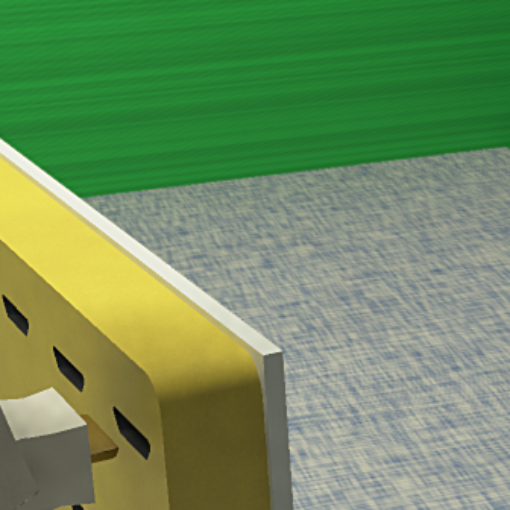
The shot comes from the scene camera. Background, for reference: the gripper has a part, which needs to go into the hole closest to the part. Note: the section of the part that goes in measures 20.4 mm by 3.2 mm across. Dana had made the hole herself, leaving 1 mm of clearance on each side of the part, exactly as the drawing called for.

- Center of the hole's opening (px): (131, 434)
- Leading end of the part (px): (103, 437)
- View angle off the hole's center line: 74°
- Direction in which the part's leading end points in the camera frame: [0.88, -0.17, 0.44]
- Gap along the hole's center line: 5 mm
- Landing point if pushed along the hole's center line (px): (128, 431)
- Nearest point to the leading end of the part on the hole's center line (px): (106, 440)
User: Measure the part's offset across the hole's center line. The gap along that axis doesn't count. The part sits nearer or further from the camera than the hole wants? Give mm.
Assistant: Further, 2 mm.
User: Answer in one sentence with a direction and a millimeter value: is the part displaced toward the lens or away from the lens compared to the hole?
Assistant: It is displaced 2 mm away from the lens.
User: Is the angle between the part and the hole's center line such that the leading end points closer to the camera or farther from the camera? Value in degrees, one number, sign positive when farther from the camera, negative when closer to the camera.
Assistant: 0
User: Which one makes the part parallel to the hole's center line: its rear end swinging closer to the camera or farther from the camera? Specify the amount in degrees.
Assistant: 0°
